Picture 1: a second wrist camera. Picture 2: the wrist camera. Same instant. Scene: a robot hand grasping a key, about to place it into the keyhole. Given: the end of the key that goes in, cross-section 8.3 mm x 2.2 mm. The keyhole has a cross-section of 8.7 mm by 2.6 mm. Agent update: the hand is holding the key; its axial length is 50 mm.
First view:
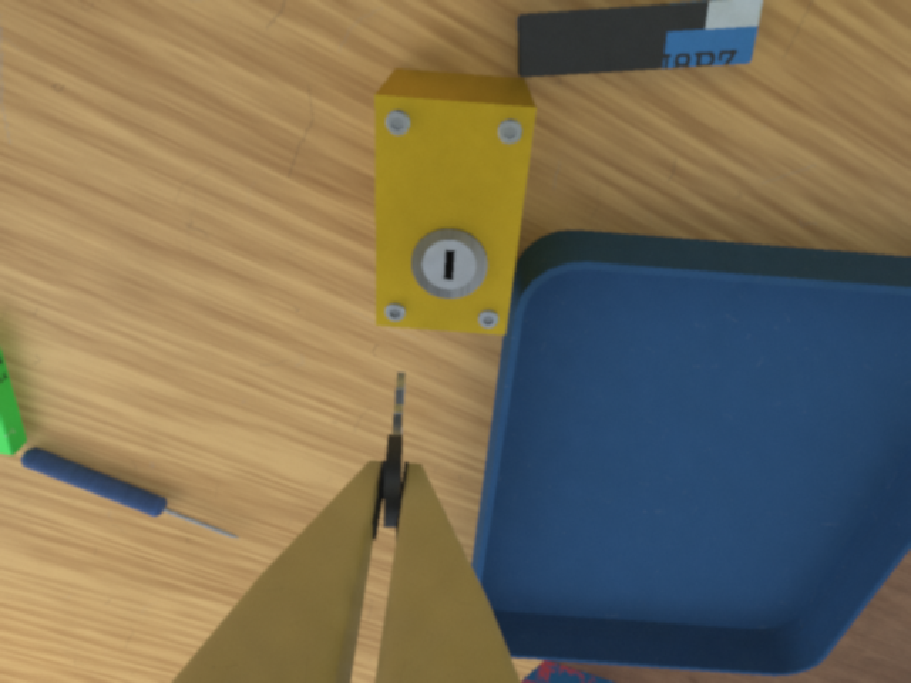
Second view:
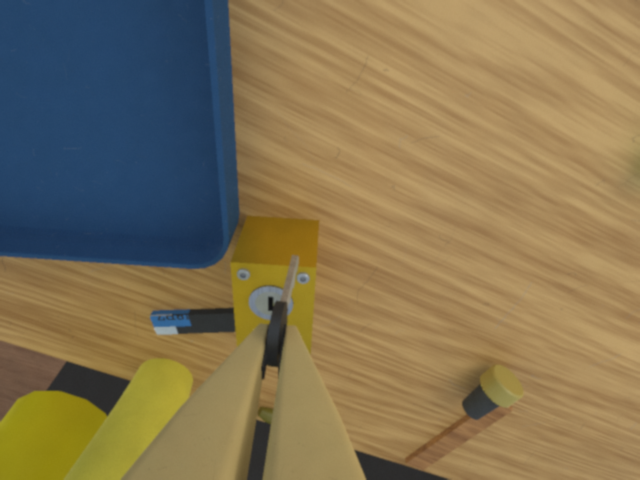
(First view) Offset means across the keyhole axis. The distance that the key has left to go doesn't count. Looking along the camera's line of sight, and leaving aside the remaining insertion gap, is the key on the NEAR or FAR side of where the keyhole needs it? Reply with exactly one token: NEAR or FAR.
FAR
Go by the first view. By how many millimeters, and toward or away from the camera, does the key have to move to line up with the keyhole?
32.2 mm toward the camera.
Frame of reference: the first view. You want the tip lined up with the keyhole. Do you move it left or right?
right
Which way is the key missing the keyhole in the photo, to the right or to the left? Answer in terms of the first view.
It's missing it to the left.
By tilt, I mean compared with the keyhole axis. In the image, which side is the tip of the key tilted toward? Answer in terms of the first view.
Left
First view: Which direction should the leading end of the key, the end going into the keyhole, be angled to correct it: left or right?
right
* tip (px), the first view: (401, 375)
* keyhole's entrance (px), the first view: (449, 265)
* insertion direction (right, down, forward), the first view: [0.03, -0.54, 0.84]
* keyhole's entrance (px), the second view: (270, 303)
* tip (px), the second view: (295, 259)
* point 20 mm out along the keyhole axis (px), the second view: (264, 336)
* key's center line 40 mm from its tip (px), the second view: (277, 333)
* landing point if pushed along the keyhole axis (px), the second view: (297, 248)
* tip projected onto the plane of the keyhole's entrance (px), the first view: (404, 359)
